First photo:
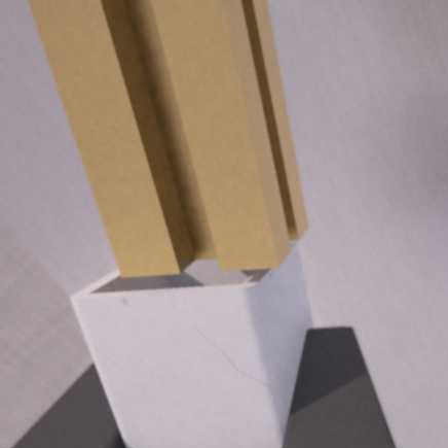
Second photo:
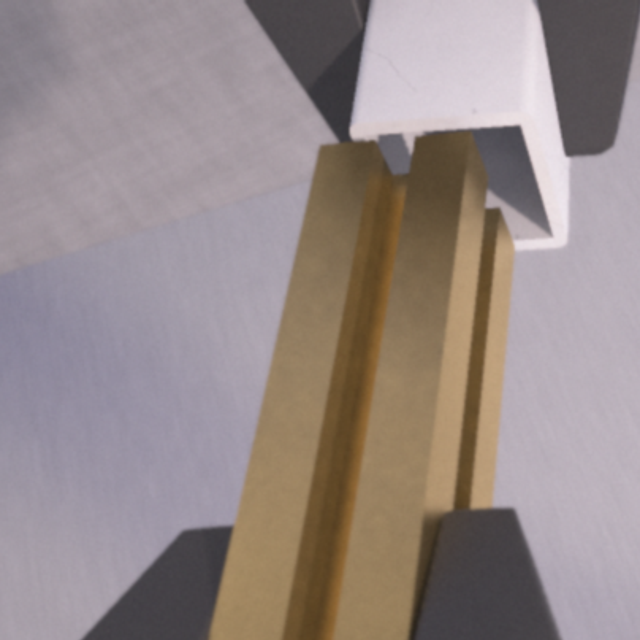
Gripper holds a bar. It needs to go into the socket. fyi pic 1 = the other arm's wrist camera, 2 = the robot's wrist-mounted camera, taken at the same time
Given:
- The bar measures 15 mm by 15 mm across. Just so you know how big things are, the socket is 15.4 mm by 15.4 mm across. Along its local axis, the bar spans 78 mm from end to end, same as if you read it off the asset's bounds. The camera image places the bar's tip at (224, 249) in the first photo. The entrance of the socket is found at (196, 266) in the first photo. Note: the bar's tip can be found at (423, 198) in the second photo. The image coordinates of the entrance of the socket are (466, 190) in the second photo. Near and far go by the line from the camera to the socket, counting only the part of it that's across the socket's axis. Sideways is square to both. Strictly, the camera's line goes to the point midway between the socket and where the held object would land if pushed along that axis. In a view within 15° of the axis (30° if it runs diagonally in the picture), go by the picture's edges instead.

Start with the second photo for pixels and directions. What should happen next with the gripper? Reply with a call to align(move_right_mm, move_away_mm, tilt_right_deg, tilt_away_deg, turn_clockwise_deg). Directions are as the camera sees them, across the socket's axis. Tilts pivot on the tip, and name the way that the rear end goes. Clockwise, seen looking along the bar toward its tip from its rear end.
align(4.2, -0.5, 2, 2, 2)
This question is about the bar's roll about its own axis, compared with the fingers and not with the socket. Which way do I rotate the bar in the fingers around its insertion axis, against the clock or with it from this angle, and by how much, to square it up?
With the clock, 2.2°
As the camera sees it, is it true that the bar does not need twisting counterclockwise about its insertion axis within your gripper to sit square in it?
Yes
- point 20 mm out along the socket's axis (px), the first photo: (140, 65)
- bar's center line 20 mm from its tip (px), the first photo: (172, 39)
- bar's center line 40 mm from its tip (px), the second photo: (373, 535)
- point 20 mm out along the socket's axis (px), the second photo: (453, 342)
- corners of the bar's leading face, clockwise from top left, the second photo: (319, 144), (470, 130), (515, 246), (382, 257)
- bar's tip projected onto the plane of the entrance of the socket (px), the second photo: (425, 184)
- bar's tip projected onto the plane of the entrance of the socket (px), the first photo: (229, 267)
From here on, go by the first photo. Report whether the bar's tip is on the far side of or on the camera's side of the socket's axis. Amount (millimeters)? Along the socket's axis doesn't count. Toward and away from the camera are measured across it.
camera's side, 2.6 mm
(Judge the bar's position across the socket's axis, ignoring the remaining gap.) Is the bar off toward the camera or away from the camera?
toward the camera
